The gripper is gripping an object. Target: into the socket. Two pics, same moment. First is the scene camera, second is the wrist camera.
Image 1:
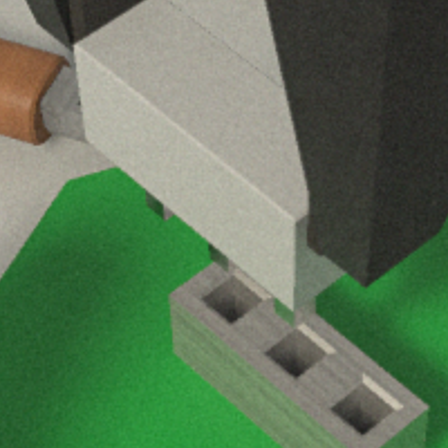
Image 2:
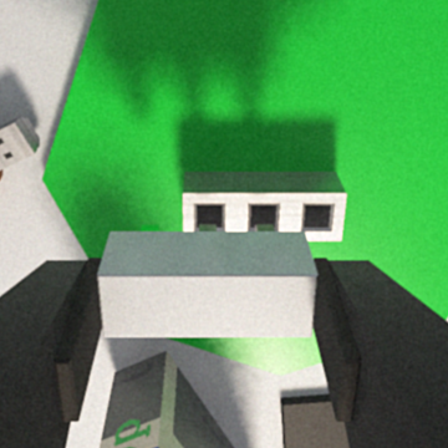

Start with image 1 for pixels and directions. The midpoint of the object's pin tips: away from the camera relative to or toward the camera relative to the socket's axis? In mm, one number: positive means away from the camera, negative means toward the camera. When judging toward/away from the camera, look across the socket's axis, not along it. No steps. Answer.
9

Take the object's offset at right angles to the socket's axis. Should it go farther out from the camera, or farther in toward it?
Farther in toward the camera, 9 mm.

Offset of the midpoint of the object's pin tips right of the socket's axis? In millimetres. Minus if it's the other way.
-8

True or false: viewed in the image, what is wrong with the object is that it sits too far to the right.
False

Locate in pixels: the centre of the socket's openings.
(296, 349)

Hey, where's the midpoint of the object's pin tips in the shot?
(229, 258)

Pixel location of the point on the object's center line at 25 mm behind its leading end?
(223, 117)

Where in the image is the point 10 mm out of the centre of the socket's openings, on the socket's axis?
(296, 300)

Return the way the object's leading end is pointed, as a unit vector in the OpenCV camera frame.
[-0.02, 0.53, 0.85]

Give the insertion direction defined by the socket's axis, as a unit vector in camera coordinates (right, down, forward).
[-0.02, 0.53, 0.85]

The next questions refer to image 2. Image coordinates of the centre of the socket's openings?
(263, 217)

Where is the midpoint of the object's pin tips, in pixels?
(207, 232)

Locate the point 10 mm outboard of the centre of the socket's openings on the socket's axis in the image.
(267, 239)

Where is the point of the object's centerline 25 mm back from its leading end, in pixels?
(207, 298)

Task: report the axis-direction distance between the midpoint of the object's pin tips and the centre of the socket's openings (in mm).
7 mm

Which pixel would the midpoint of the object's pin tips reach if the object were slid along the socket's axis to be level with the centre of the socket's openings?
(207, 217)

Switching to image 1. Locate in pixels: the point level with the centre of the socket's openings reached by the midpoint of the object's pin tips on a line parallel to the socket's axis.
(230, 293)

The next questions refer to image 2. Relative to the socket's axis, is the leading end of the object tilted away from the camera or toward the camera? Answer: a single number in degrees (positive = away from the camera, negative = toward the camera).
0
